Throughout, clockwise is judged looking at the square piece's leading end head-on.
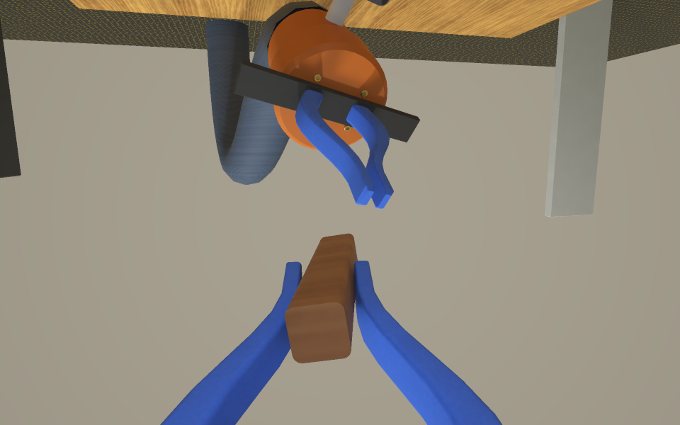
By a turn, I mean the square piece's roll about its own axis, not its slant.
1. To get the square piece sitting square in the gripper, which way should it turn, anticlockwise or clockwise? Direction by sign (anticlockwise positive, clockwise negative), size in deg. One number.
9
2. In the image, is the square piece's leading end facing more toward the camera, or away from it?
Away
